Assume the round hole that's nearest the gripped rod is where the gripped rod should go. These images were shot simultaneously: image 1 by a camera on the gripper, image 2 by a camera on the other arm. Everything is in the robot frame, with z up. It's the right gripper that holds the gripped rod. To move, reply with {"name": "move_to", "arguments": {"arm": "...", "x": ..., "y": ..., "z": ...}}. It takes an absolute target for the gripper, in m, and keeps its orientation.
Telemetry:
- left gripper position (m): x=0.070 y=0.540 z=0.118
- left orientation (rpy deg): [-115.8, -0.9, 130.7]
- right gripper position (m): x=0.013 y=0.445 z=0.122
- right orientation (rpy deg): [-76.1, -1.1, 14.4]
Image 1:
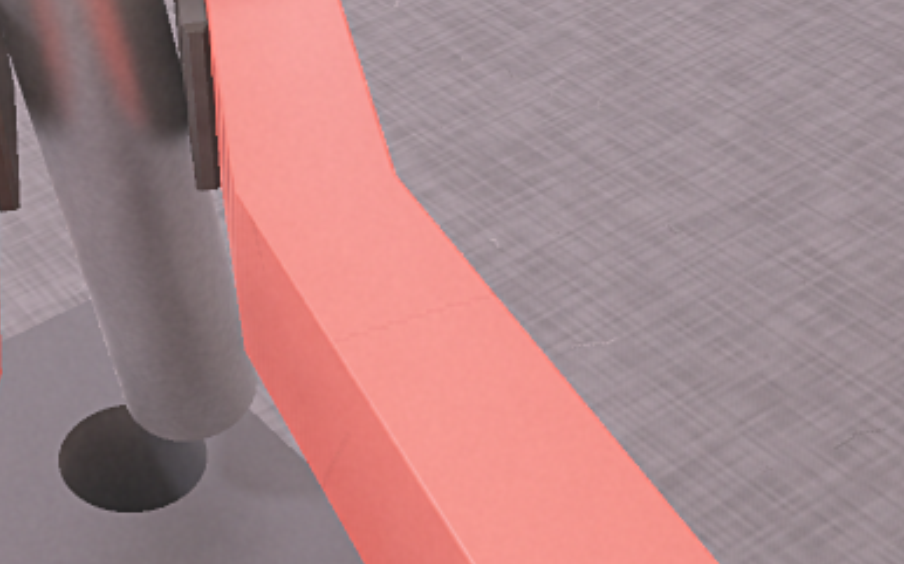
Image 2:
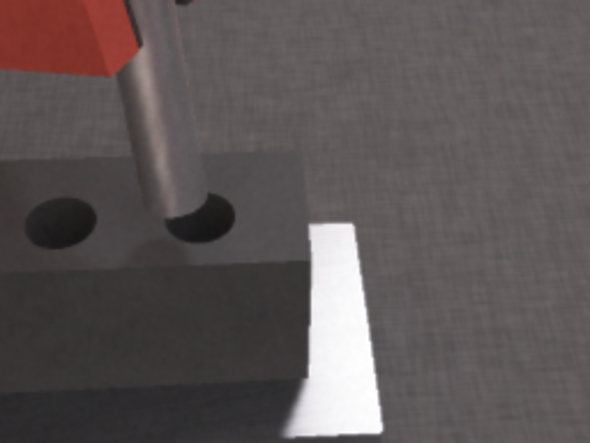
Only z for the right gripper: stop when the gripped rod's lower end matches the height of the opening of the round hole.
{"name": "move_to", "arguments": {"arm": "right", "x": 0.013, "y": 0.445, "z": 0.111}}
